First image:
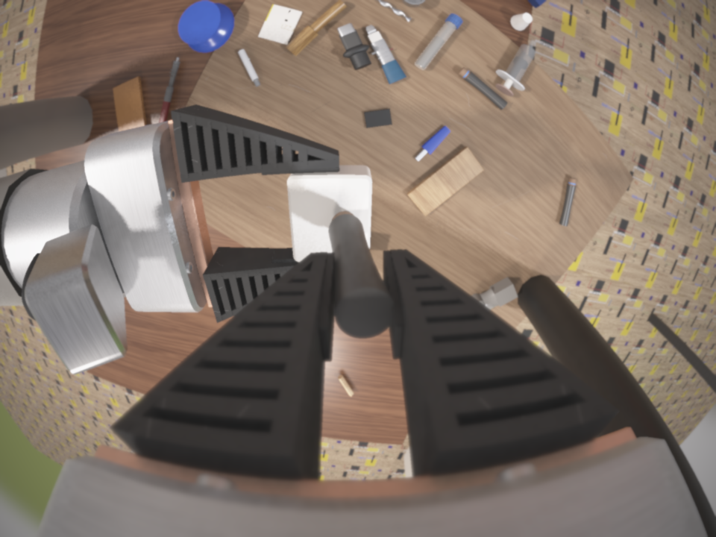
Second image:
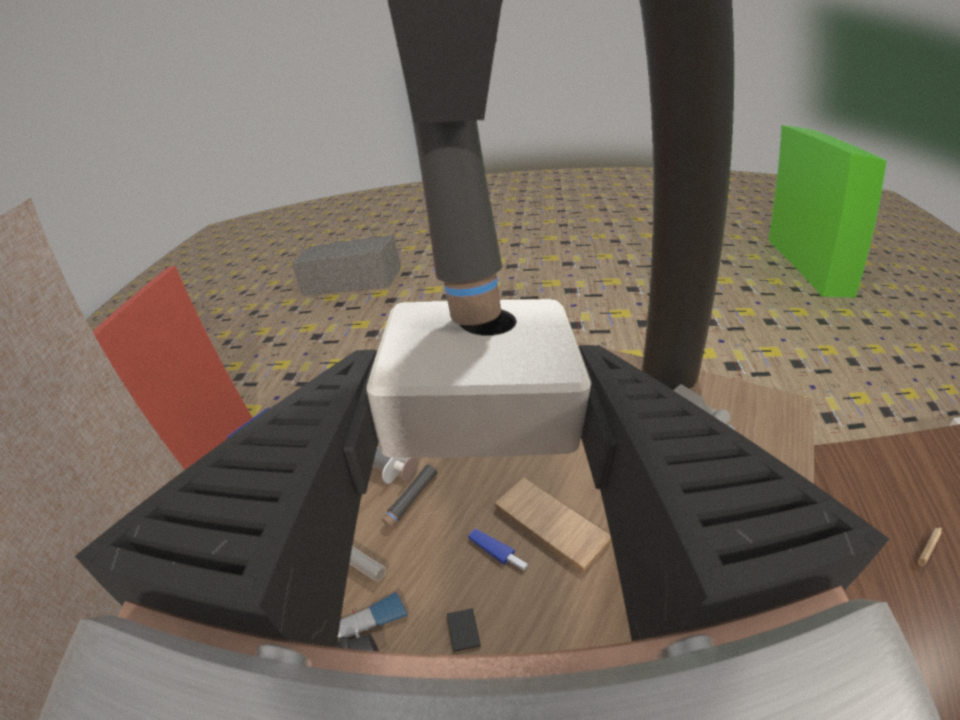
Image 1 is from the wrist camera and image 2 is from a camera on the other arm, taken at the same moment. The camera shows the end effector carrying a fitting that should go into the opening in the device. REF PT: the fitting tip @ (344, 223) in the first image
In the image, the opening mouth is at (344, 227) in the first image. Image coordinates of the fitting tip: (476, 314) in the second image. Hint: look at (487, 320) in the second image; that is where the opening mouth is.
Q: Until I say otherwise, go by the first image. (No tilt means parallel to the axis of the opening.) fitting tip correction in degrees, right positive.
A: 4.9

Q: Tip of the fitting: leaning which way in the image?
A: Left

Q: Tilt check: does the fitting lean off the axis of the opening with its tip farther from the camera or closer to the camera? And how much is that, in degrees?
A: 7.5° farther

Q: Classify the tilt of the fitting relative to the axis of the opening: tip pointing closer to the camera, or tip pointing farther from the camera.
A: farther

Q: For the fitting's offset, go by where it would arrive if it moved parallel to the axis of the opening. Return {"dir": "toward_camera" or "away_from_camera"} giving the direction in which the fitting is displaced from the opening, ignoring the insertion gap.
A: {"dir": "toward_camera"}

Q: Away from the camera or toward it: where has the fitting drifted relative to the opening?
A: Toward it
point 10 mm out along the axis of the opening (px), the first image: (344, 238)
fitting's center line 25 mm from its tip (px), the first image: (349, 246)
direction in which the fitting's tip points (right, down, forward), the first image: [-0.11, -0.42, 0.90]
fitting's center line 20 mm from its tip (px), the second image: (460, 216)
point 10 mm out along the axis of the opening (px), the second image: (487, 275)
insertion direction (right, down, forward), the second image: [0.01, 0.82, 0.57]
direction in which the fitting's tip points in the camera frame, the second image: [0.14, 0.86, 0.49]
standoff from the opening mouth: 2 mm
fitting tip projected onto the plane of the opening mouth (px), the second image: (476, 321)
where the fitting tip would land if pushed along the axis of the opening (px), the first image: (344, 221)
